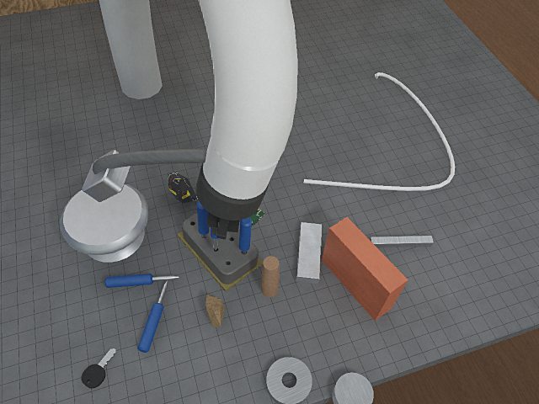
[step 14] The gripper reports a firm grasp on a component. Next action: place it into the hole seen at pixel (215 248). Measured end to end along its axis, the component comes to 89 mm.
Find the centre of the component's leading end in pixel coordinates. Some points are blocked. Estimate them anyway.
[215, 250]
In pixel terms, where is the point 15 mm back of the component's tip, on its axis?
[215, 243]
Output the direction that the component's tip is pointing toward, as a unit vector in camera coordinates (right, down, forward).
[-0.11, 0.62, 0.77]
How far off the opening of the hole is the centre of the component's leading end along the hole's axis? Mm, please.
13 mm
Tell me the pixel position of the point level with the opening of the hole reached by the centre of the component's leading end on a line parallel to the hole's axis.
[215, 256]
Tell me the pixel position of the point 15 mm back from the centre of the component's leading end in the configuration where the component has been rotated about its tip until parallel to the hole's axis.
[215, 243]
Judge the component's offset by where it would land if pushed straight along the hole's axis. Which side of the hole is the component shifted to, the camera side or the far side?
The camera side, 10 mm.
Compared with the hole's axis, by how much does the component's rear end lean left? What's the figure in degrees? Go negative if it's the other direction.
-1.8
